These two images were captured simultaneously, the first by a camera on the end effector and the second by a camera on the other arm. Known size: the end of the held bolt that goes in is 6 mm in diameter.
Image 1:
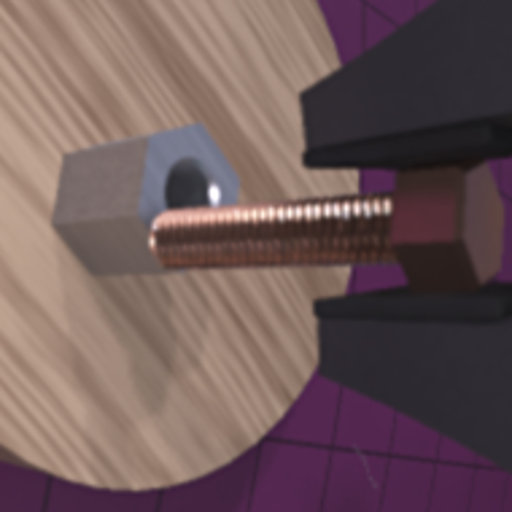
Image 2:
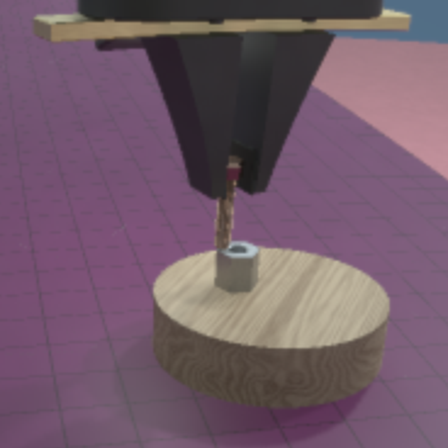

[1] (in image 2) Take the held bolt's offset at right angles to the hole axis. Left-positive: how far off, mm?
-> 5.8 mm

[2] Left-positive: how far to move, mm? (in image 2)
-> -5.8 mm

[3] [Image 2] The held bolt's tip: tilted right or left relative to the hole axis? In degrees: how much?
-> left, 1 degree

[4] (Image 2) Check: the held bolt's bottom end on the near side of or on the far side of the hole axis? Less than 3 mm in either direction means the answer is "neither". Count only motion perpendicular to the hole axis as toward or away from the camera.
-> neither

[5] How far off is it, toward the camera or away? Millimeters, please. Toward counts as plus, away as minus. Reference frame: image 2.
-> -1.3 mm

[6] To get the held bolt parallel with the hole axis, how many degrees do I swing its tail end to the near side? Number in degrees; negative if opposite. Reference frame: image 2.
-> -3

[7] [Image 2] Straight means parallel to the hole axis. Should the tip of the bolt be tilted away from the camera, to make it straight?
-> No
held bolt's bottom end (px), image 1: [169, 240]
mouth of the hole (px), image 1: [192, 196]
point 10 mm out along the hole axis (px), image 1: [267, 187]
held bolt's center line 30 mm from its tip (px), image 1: [449, 224]
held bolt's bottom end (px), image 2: [222, 246]
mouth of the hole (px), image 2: [238, 249]
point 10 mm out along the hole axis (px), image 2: [239, 223]
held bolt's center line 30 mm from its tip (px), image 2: [228, 168]
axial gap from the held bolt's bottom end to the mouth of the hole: 0.3 mm
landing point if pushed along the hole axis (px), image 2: [222, 246]
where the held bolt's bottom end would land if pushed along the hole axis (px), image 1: [166, 241]

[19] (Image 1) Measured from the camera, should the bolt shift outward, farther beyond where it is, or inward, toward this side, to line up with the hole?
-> Outward

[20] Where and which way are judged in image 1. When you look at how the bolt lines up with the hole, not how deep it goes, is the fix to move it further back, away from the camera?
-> Yes
